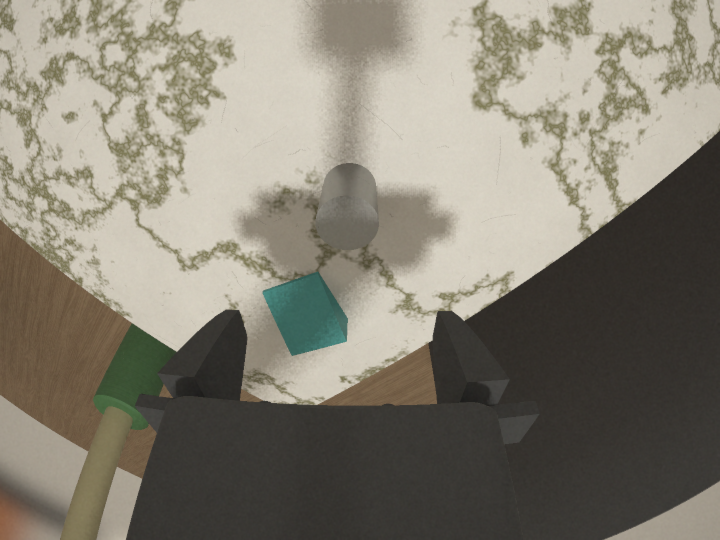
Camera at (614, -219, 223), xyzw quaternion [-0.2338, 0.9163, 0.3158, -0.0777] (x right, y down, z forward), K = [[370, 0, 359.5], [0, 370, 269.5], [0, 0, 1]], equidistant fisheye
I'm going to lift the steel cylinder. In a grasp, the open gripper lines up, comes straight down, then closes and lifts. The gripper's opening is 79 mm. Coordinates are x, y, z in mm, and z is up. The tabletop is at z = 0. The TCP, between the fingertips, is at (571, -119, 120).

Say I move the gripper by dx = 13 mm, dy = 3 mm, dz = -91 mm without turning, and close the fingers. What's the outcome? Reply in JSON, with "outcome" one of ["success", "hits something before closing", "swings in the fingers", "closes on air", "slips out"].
{"outcome": "success"}

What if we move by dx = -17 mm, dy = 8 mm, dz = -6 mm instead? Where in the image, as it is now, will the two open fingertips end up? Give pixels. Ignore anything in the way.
(276, 337) and (451, 337)

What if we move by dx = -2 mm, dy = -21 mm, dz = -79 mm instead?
(293, 196) and (436, 196)
